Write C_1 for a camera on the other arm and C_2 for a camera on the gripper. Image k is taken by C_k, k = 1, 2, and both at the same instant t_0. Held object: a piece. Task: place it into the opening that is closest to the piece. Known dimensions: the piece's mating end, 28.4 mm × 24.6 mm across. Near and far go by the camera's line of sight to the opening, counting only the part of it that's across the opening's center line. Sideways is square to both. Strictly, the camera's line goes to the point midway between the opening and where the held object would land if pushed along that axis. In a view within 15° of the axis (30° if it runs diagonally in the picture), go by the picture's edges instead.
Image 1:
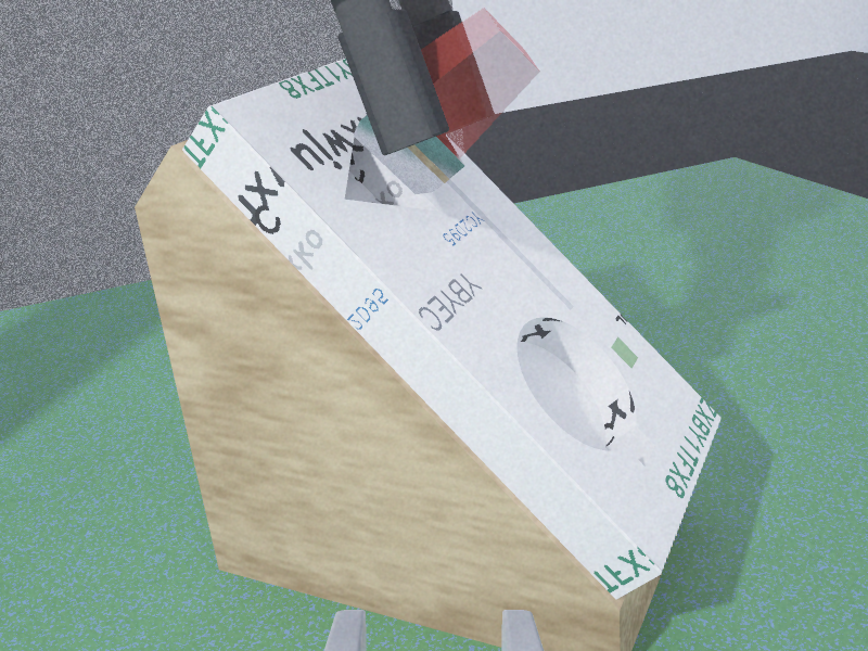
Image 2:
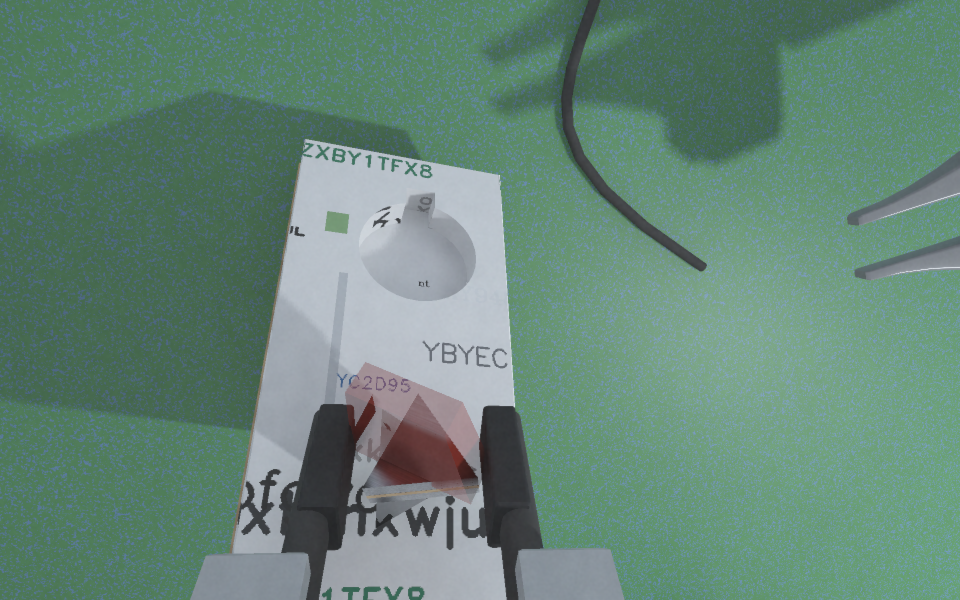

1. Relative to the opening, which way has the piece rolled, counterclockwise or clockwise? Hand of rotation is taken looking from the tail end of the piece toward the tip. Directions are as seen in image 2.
clockwise
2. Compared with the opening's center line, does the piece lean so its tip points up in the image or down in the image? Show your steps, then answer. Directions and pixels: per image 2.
Tip at [426, 472]
30 mm back along its center line: [411, 425]
If it were straight, that would be at [452, 440]
The difference has a component of 12.9 px up in the image
At about 4.2 px/mm, that's 12.9 / 4.2 = 3.1 mm
Its tail end leans asin(3.1 / 30) = 6° that way, so its tip points down in the image
Answer: down
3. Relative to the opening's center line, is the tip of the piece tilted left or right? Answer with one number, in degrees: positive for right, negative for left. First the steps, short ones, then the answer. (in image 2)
Tip at [426, 472]
30 mm back along its center line: [411, 425]
If it were straight, that would be at [452, 440]
The difference has a component of 40.1 px left
At about 4.24 px/mm, that's 40.1 / 4.24 = 9.5 mm
Its tail end leans asin(9.5 / 30) = 18° that way, so its tip points right
Answer: 18
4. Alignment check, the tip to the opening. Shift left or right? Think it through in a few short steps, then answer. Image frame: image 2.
Tip at [426, 472], opening at [412, 466]
Gap along the axis ≈ 7.2 mm
Pushed straight in, it lands at [420, 479]
Its miss has a component of 8.7 px right
Scale that way ≈ 3.46 px/mm
Offset = 8.7 / 3.46 = 2.5 mm
Answer: left
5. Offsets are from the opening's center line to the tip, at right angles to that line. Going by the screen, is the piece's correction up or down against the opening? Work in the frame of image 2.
The correction is up on the screen.
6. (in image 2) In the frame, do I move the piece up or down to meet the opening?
up
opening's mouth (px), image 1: [381, 177]
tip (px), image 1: [382, 153]
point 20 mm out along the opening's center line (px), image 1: [422, 126]
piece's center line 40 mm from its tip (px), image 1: [499, 51]
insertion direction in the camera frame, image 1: [-0.57, 0.56, 0.60]
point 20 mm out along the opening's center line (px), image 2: [427, 446]
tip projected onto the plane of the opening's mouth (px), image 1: [368, 171]
